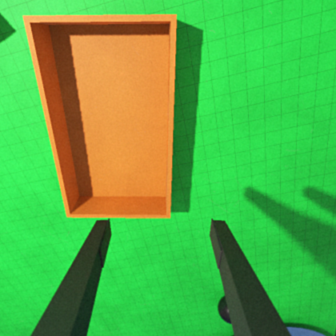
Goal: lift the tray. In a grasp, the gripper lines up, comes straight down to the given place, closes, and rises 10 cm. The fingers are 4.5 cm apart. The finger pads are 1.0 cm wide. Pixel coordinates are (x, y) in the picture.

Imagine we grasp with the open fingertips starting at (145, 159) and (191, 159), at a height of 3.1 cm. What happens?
It's held firmly, and lifts cleanly.
